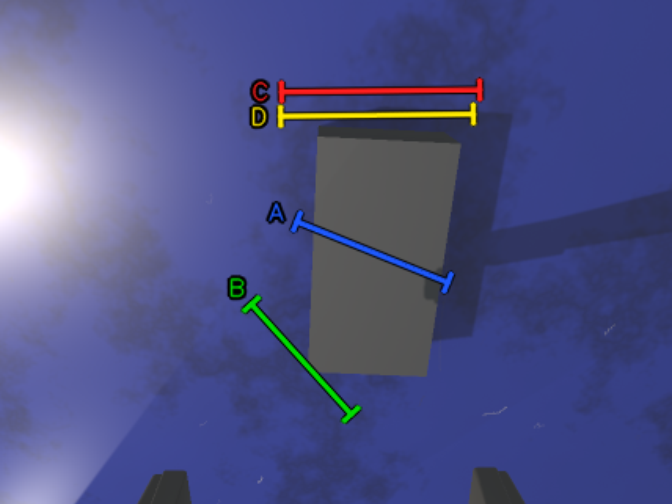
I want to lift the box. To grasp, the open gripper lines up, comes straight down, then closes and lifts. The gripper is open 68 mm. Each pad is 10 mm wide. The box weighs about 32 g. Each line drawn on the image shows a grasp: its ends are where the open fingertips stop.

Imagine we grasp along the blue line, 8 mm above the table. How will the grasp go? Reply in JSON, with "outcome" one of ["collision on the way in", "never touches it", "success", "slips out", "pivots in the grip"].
{"outcome": "success"}
